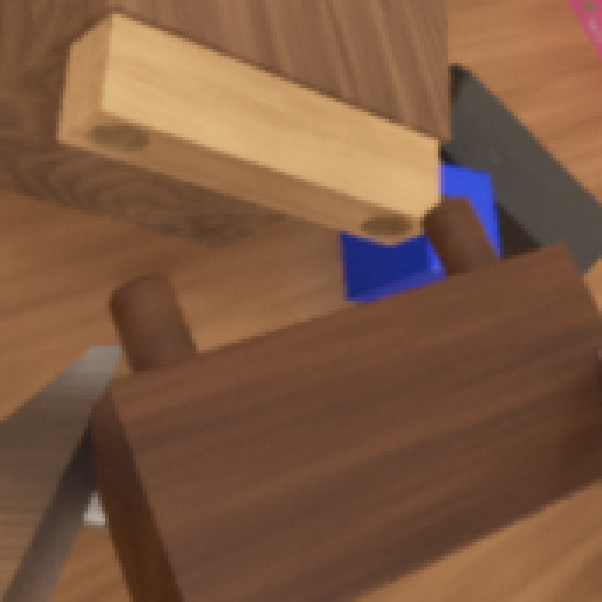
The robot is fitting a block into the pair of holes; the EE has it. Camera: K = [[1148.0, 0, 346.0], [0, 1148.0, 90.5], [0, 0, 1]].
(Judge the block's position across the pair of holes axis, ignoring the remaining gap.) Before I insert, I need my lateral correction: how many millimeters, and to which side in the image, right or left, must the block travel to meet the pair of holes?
5.5 mm, left
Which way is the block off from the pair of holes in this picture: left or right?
right
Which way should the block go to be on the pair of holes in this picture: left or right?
left
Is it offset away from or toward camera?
Toward
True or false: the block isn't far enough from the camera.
True
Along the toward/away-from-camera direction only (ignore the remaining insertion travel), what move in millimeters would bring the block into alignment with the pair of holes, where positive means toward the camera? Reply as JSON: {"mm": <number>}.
{"mm": -8.2}
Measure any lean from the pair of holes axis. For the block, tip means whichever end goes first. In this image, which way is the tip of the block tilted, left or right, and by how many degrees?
Left, 24.6 degrees
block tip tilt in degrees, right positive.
-24.6
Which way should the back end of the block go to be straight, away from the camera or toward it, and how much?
Toward the camera, 2.1 degrees.
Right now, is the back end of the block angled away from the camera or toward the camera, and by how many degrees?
Away from the camera, 2.1 degrees
